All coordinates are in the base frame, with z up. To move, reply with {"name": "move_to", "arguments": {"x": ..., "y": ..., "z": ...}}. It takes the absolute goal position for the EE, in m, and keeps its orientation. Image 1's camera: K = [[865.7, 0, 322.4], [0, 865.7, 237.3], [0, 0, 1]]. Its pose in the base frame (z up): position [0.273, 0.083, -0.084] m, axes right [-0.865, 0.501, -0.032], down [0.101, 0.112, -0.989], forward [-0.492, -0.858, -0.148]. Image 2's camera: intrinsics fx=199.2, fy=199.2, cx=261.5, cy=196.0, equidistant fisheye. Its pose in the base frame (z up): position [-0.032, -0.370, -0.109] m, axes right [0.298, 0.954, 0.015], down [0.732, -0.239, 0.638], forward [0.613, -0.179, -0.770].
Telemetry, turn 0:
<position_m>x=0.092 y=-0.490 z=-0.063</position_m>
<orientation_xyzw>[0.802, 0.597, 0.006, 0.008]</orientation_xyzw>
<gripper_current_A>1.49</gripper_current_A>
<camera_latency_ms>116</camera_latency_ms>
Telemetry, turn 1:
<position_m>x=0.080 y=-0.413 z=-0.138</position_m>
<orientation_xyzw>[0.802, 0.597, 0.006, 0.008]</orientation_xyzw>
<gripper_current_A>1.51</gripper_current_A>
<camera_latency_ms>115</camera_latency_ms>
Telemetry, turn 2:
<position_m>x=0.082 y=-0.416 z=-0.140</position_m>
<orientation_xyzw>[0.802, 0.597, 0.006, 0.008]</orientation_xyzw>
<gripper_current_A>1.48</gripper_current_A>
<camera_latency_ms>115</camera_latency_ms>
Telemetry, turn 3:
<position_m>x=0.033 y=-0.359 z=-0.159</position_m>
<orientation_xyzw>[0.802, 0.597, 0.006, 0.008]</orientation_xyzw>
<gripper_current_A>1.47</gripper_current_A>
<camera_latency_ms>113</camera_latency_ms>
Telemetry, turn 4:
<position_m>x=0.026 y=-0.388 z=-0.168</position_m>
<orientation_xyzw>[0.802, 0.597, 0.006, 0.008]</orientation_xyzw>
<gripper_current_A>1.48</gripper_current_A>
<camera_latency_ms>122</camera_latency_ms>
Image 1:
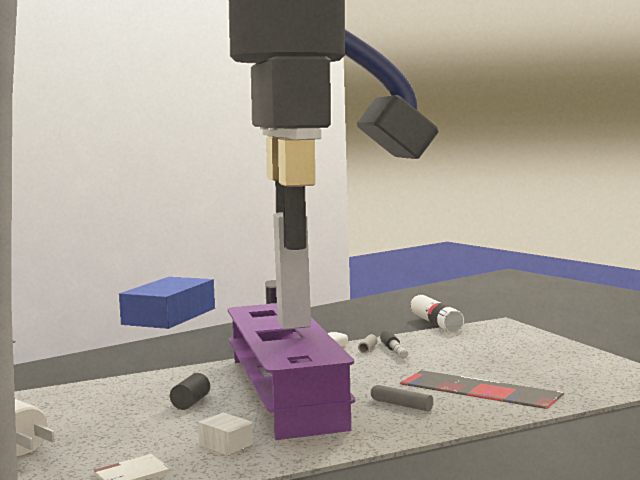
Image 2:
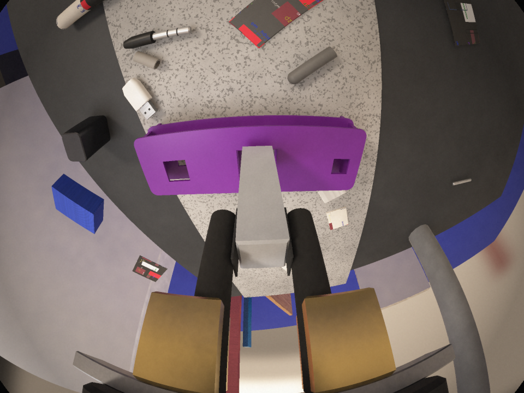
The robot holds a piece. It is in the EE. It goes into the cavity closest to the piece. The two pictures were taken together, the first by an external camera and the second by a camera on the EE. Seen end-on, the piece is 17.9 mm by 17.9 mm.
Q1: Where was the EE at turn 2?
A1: x=0.082 y=-0.416 z=-0.140

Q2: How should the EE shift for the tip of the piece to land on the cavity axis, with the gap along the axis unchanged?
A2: {"name": "move_to", "arguments": {"x": 0.035, "y": -0.391, "z": -0.168}}

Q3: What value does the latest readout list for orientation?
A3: [0.802, 0.597, 0.006, 0.008]

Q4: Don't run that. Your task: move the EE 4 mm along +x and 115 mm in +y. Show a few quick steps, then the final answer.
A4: Now at x=0.026 y=-0.388 z=-0.168
Move by x=0.004 y=0.115 z=0.000
x: 0.026 + 0.004 = 0.030
y: -0.388 + 0.115 = -0.273
z: -0.168 + 0.000 = -0.168
So: {"name": "move_to", "arguments": {"x": 0.030, "y": -0.273, "z": -0.168}}
